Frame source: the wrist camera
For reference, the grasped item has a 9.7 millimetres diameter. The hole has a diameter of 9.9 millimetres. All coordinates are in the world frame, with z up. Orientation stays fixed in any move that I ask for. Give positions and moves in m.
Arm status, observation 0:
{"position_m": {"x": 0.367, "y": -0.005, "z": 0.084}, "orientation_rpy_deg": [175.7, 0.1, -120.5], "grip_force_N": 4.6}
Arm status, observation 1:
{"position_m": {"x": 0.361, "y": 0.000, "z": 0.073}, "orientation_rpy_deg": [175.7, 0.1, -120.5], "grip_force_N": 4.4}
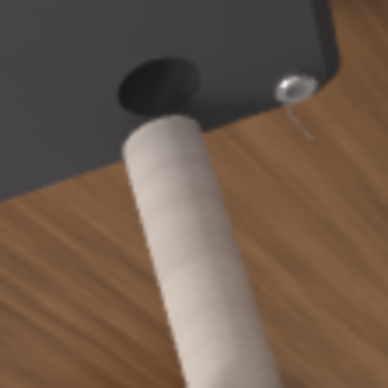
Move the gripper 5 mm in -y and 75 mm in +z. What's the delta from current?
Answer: {"x": 0.000, "y": -0.005, "z": 0.075}
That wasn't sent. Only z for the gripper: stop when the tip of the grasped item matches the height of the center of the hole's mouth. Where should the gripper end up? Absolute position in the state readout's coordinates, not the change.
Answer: {"x": 0.361, "y": 0.000, "z": 0.070}
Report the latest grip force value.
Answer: 4.4 N
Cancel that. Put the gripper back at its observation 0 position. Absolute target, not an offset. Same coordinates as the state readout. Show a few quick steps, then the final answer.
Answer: Now at {"x": 0.361, "y": 0.000, "z": 0.073}
Move by {"x": 0.006, "y": -0.005, "z": 0.011}
x: 0.361 + 0.006 = 0.367
y: 0.000 - 0.005 = -0.005
z: 0.073 + 0.011 = 0.084
Answer: {"x": 0.367, "y": -0.005, "z": 0.084}
